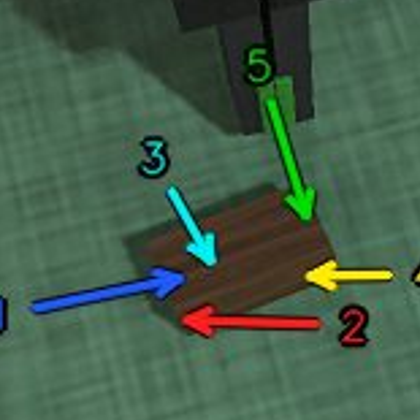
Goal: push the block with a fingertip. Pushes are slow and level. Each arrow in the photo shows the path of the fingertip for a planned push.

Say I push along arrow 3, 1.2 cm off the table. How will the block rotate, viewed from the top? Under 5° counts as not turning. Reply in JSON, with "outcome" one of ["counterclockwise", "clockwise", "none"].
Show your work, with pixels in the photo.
The push goes from [171, 191] to [210, 260].
In the photo, it goes mostly down.
The center of mass is at [244, 260]. Projected to the push's height, it's at [242, 255].
The push's line passes left of the center of mass.
Pushing down, left of the center of mass, turns it counterclockwise.
Answer: {"outcome": "counterclockwise"}
